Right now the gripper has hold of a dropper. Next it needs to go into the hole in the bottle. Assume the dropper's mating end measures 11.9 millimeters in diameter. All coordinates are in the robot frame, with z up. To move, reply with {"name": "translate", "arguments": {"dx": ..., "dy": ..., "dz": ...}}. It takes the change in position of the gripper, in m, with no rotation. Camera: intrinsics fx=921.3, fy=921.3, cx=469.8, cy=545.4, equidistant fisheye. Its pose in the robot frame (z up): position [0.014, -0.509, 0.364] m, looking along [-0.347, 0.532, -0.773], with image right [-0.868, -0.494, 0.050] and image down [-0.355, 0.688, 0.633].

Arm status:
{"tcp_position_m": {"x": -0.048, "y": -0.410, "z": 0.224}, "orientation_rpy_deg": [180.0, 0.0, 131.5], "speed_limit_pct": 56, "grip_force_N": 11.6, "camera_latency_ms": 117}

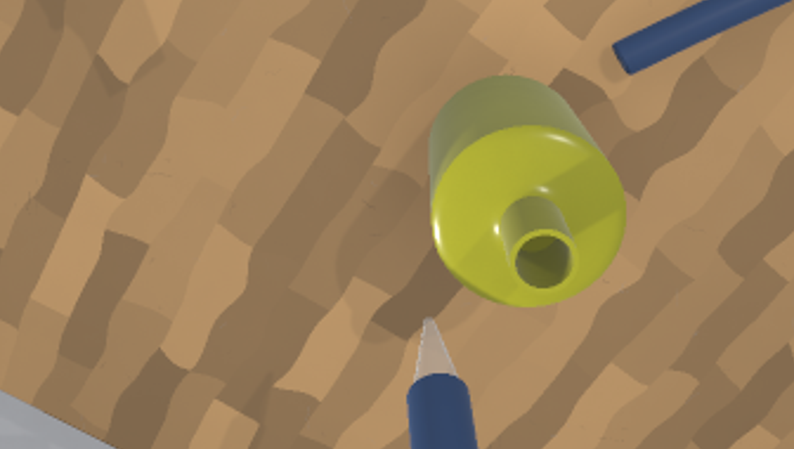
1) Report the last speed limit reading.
56%

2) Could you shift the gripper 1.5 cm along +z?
{"name": "translate", "arguments": {"dx": 0.000, "dy": 0.000, "dz": 0.015}}
